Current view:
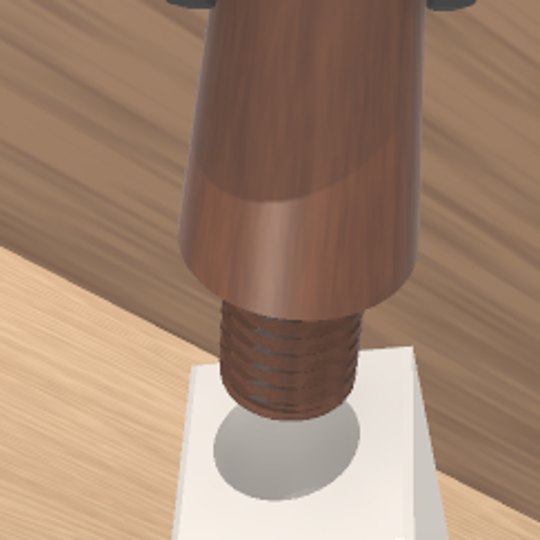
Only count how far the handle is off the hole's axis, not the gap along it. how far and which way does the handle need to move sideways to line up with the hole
2.2 mm left
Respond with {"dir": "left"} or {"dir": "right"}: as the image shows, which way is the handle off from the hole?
{"dir": "right"}
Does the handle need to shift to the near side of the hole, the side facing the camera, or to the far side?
near
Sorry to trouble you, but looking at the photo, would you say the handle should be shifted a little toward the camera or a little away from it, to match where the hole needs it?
toward
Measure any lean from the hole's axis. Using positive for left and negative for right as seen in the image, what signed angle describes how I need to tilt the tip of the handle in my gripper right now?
-14°
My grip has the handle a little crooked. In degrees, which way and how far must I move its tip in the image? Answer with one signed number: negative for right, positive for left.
-14°
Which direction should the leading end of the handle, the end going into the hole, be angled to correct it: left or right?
right
